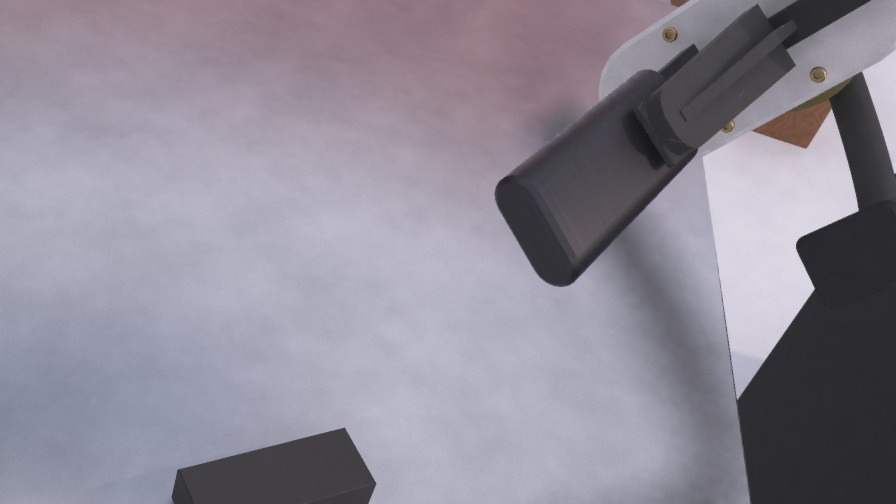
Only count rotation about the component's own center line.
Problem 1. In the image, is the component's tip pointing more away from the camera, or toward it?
Toward
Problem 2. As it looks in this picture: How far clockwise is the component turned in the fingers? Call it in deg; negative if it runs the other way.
5
